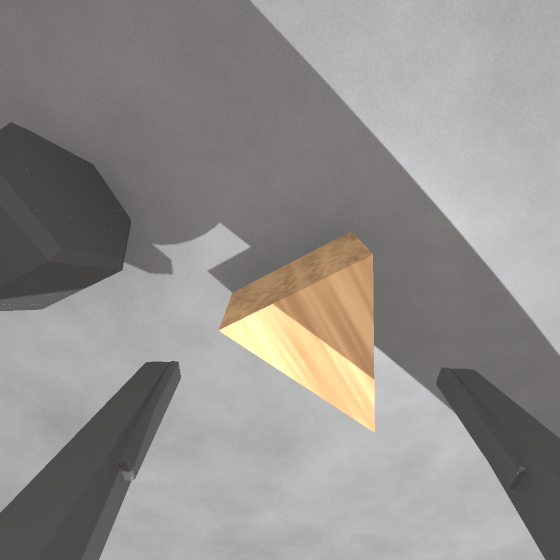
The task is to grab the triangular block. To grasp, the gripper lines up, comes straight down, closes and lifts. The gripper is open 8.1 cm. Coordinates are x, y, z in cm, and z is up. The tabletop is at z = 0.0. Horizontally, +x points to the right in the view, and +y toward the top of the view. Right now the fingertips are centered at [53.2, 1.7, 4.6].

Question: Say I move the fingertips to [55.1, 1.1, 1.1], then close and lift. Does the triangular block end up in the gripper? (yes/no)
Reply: no

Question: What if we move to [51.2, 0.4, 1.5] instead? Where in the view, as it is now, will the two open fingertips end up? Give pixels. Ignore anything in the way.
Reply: [163, 343] and [350, 348]

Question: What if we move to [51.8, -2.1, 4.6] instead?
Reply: [158, 448] and [376, 453]
